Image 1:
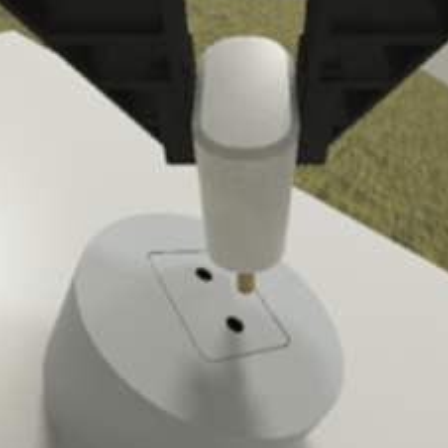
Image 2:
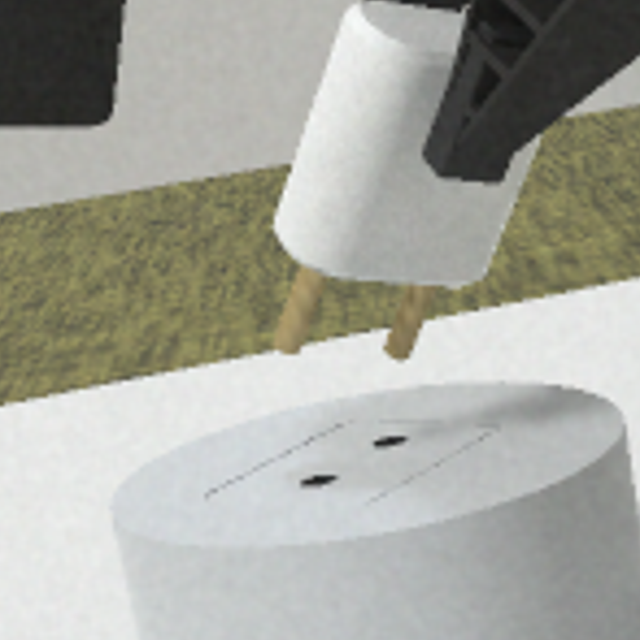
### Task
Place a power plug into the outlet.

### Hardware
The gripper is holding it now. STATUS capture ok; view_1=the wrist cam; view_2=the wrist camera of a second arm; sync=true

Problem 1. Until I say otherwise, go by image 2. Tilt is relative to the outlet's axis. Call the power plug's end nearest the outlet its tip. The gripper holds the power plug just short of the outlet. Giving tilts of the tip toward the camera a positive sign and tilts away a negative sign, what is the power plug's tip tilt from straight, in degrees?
-19°
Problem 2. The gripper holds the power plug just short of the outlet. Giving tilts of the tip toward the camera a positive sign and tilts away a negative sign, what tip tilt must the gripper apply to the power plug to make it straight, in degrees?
+19°
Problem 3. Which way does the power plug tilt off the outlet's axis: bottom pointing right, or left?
left
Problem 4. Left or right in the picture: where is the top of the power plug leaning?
Right
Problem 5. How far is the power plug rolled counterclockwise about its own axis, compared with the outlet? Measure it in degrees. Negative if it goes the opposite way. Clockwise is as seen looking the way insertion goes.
-29
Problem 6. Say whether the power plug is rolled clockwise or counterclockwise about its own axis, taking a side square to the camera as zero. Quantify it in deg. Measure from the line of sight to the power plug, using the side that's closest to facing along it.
34° counterclockwise
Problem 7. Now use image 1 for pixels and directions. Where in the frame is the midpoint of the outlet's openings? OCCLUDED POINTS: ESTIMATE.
(218, 298)
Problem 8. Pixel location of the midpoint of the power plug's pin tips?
(245, 256)
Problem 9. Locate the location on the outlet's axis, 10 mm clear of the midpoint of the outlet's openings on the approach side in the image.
(234, 273)
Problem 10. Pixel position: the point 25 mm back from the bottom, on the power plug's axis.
(245, 193)
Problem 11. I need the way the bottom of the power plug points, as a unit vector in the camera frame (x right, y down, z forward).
[0.00, 0.59, 0.81]
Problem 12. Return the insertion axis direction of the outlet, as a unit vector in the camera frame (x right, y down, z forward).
[-0.45, 0.74, 0.50]
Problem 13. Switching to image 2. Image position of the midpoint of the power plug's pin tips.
(341, 351)
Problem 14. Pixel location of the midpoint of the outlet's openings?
(354, 460)
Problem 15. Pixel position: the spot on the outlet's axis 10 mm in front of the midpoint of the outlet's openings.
(343, 398)
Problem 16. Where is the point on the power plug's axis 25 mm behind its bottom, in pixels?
(395, 210)
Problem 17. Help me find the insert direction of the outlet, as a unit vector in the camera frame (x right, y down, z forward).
[0.17, 0.95, 0.26]
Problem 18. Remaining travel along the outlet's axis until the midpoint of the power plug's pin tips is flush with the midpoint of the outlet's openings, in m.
0.017 m
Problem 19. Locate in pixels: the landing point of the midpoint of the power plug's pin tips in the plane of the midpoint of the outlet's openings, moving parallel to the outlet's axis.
(360, 459)
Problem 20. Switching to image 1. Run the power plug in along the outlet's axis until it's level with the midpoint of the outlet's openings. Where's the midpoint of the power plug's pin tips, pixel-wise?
(218, 300)
